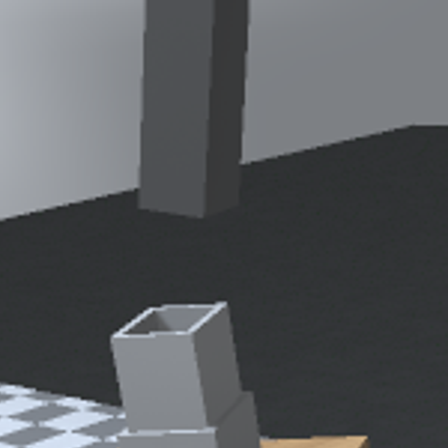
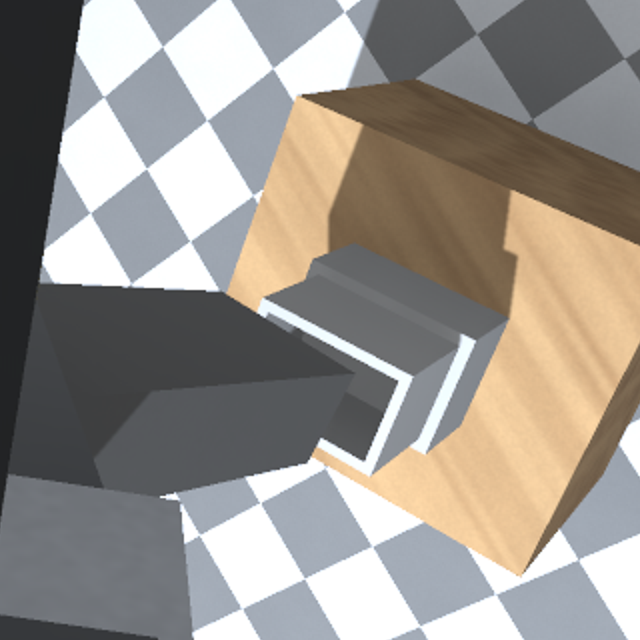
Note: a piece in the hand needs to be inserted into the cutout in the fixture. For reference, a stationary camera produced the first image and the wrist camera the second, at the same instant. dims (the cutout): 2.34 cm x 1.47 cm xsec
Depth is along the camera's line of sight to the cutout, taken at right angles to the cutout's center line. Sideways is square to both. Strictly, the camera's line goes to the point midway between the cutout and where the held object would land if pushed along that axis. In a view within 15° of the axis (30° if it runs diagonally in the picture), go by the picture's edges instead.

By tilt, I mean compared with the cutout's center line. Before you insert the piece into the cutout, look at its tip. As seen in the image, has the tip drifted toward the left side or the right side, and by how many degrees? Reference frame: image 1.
The left side, 12 degrees
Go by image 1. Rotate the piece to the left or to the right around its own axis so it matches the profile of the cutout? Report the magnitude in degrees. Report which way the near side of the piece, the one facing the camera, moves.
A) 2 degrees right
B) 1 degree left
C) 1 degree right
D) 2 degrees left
A
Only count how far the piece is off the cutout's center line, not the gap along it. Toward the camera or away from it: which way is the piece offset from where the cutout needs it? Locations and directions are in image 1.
Toward
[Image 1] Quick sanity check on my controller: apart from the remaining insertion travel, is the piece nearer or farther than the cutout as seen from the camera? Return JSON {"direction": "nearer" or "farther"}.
{"direction": "nearer"}
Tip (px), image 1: [189, 206]
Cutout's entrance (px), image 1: [170, 320]
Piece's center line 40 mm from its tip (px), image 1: [198, 5]
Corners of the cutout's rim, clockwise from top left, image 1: [120, 335], [155, 308], [217, 305], [186, 331]
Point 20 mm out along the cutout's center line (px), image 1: [154, 227]
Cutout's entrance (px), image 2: [315, 386]
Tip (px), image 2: [263, 375]
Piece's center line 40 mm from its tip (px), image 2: [109, 387]
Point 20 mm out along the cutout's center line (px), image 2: [256, 420]
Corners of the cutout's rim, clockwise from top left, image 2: [267, 311], [399, 381], [364, 462], [238, 390]
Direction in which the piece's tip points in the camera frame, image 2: [0.53, 0.01, 0.85]
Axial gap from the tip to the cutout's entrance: 24 mm
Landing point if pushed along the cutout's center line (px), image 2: [334, 338]
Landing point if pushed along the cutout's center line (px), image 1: [208, 317]
